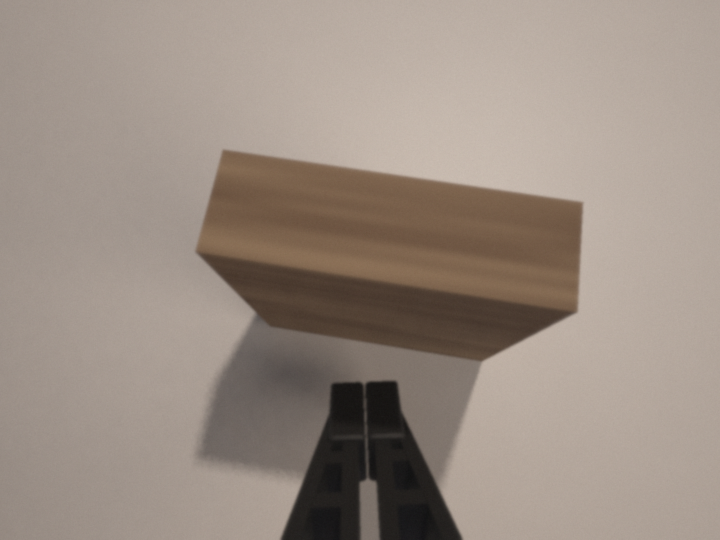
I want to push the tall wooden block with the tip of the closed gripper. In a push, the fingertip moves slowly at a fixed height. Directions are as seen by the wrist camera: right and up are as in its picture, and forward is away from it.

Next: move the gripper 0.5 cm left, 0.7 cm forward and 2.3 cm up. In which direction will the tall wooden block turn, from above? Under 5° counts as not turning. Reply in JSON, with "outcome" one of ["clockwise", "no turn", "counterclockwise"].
{"outcome": "clockwise"}

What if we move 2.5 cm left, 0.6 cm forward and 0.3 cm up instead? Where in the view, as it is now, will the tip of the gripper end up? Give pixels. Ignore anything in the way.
(258, 382)

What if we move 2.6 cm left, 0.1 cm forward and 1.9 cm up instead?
(249, 317)
